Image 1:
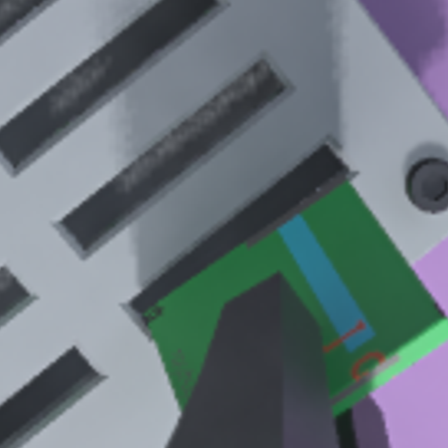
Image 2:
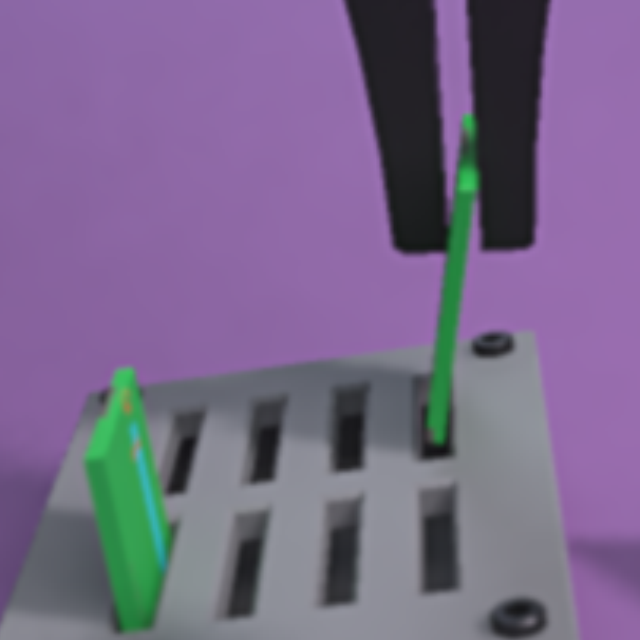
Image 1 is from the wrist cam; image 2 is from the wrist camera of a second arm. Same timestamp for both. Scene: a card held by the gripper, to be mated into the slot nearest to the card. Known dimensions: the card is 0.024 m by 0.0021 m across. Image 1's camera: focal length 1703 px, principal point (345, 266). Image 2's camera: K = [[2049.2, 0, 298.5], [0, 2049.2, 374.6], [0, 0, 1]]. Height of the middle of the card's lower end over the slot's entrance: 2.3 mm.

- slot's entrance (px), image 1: (240, 237)
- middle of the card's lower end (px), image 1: (248, 249)
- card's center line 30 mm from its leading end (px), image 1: (326, 396)
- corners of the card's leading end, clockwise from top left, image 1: (143, 311), (343, 172), (353, 187), (155, 325)
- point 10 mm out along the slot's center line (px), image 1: (254, 254)
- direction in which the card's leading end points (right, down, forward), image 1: [-0.27, -0.42, 0.87]
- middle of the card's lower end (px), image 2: (438, 396)
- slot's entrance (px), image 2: (432, 414)
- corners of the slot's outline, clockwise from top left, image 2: (417, 376), (447, 372), (450, 455), (416, 460)
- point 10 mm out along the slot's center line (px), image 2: (420, 338)
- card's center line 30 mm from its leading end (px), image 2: (467, 165)
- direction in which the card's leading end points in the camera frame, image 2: [-0.08, 0.89, 0.46]
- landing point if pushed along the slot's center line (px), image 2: (440, 413)
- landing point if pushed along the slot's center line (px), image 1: (245, 245)

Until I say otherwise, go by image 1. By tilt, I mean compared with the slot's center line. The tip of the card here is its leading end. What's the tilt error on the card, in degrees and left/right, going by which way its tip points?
5° left

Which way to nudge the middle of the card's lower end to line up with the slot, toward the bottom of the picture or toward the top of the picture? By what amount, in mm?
up, 0.8 mm

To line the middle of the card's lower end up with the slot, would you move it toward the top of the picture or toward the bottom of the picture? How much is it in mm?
up, 0.8 mm

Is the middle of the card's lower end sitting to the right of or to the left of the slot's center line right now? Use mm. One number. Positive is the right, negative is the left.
0.5

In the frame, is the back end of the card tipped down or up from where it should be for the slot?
down

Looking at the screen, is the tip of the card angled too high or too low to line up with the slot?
Too high

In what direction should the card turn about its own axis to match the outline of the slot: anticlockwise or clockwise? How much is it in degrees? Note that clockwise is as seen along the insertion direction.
anticlockwise, 3°

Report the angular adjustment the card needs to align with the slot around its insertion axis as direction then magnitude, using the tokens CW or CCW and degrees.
CCW 3
